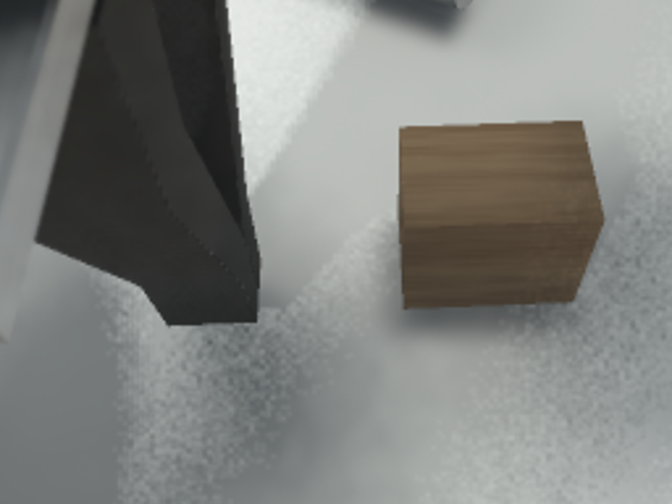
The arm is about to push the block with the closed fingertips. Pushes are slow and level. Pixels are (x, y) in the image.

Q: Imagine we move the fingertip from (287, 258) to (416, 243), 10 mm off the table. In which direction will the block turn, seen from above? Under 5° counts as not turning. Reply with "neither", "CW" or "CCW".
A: neither
